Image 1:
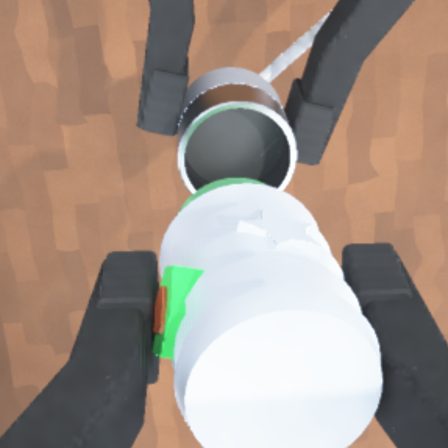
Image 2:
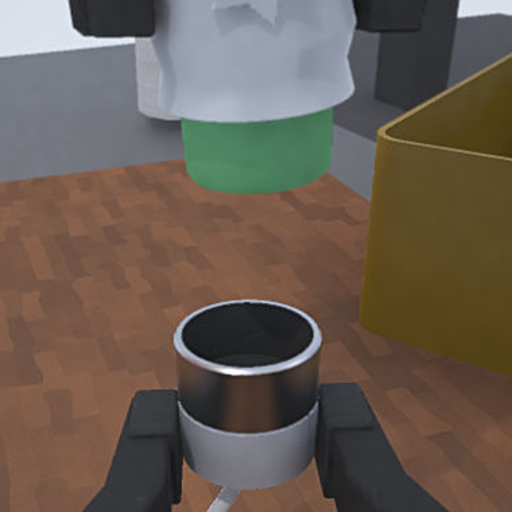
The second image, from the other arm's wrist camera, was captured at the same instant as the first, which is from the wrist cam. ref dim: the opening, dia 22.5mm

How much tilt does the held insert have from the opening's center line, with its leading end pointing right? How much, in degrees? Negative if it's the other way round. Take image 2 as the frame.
3
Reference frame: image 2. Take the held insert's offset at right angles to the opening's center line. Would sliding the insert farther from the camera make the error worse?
Yes
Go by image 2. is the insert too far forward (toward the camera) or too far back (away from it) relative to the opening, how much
too far back, 3.8 mm
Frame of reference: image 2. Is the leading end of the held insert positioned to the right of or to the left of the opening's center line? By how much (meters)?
0.0020 m right
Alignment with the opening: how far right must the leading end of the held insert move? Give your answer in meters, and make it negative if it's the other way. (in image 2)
-0.0020
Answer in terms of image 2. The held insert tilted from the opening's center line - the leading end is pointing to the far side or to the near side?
Far side
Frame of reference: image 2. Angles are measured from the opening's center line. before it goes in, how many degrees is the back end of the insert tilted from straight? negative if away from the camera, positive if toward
+3°
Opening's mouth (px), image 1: [237, 159]
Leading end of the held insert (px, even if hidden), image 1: [232, 231]
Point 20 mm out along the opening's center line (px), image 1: [246, 200]
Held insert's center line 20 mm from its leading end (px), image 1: [249, 285]
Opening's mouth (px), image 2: [247, 332]
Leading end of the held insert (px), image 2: [259, 168]
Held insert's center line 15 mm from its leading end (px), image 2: [253, 62]
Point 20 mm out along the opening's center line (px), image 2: [246, 218]
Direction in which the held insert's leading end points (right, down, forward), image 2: [0.07, 0.80, 0.59]
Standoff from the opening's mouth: 0.0265 m
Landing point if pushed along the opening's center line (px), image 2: [258, 321]
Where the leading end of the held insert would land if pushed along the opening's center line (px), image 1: [223, 173]
